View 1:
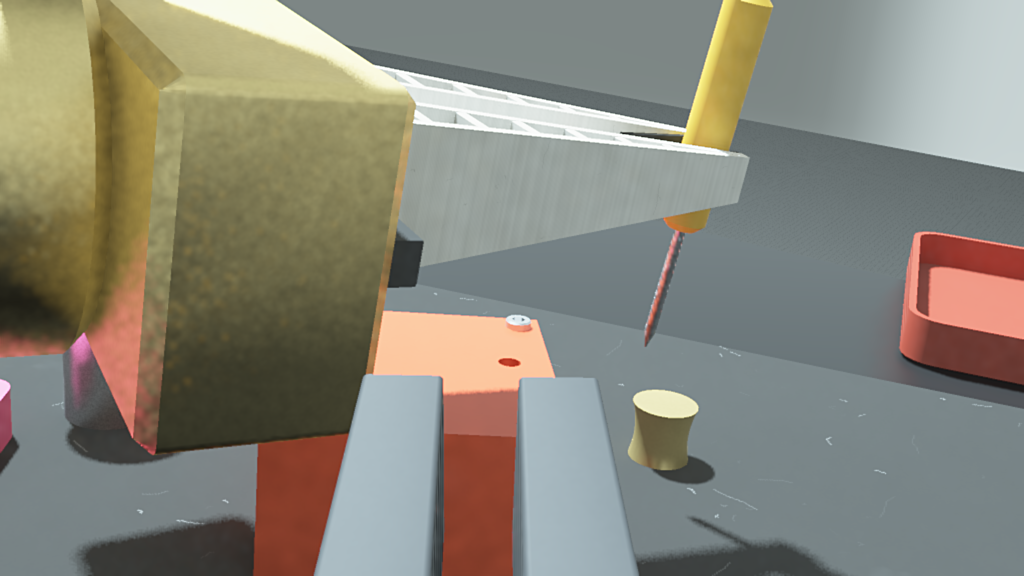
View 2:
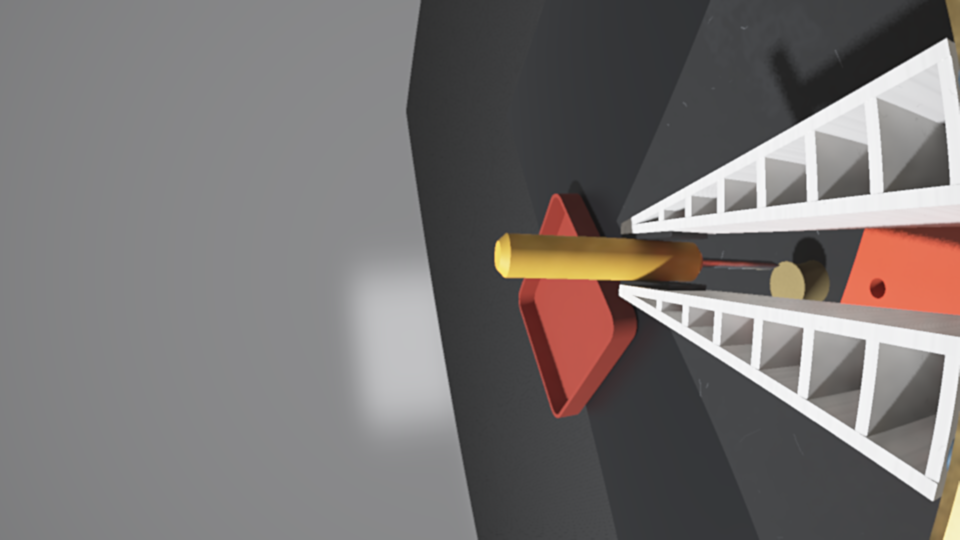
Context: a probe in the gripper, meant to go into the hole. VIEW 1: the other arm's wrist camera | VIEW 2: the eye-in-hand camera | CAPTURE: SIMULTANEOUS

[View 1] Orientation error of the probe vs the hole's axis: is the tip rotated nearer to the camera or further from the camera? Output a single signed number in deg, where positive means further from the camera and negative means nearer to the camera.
+1
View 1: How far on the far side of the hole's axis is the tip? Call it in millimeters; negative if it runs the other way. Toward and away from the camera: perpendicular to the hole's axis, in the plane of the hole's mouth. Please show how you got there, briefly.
View 1: tip at (645, 346), hole at (509, 362)
View 2: tip at (779, 265), hole at (877, 288)
Let g be the gap along the axis, d the offset away from view 1's camera, and s the offset to the right in view 1
s ≈ 32.5 mm
In view 1 it looks 7.4 mm out along the axis: 0.93 g + 0.38 d - 0.02 s = 7.4
In view 2 it looks -12.5 mm across the axis (down is positive): 0.68 d - 0.74 s = -12.5
Solving: g = 1.7 mm, d = 17.0 mm
So: +17.0
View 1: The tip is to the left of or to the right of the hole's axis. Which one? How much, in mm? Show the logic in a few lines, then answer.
Tip at (645, 346), hole at (509, 362)
Gap along the axis ≈ 2.0 mm
Pushed straight in, it lands at (644, 354)
Its miss has a component of 132.5 px to the right
Scale that way ≈ 4.08 px/mm
Offset = 132.5 / 4.08 = 32.5 mm
So: right, 32.5 mm
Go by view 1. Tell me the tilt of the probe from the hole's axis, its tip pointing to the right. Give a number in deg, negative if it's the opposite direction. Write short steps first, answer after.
Tip at (645, 346)
50 mm back along its center line: (702, 157)
If it were straight, that would be at (673, 151)
The difference has a component of 28.8 px to the right
At about 4.25 px/mm, that's 28.8 / 4.25 = 6.8 mm
Its tail end leans asin(6.8 / 50) = 8° that way, so its tip points to the left
So: -8
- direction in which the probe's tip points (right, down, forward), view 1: [-0.23, 0.91, 0.35]
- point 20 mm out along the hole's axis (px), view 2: (835, 296)
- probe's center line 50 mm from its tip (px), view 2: (640, 259)
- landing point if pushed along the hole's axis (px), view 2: (783, 265)
